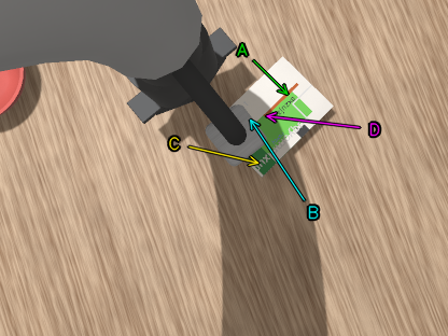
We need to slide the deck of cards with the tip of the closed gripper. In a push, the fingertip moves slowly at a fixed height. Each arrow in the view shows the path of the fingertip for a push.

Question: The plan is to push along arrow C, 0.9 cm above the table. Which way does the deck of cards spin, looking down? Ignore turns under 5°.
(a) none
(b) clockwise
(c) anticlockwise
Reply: c

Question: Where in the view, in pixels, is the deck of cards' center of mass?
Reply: (272, 117)

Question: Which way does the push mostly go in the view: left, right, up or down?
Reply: right

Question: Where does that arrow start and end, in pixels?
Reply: From (188, 146) to (258, 162)
